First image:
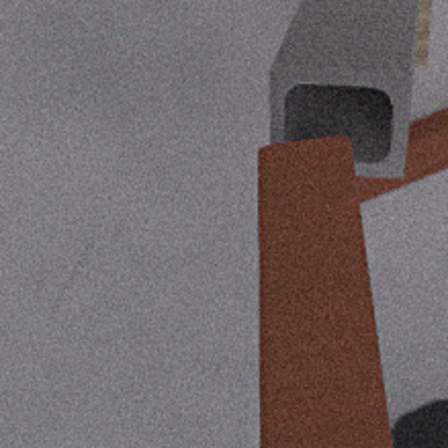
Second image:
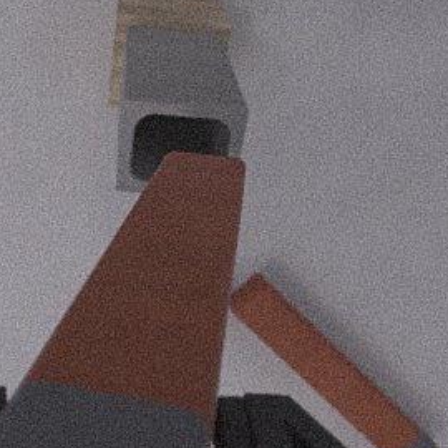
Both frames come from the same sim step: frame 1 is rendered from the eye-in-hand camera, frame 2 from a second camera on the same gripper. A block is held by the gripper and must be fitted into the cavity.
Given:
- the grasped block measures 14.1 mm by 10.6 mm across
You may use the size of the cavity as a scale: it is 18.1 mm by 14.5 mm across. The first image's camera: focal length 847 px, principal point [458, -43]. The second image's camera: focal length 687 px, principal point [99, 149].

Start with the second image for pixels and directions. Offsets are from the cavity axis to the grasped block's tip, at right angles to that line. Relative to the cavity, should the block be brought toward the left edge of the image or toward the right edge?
It should be brought toward the left edge.

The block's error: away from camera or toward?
Away from the camera.

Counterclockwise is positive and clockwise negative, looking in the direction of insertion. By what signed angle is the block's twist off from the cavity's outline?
+4°

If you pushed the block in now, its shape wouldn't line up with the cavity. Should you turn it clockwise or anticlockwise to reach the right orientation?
Turn it clockwise.

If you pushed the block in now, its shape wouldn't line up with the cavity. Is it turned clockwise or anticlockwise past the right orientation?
It's turned anticlockwise past it.

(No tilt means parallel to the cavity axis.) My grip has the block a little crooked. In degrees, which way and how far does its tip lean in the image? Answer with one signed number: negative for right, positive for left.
-8°

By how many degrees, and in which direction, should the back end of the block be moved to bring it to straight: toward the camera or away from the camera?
16°, away from the camera
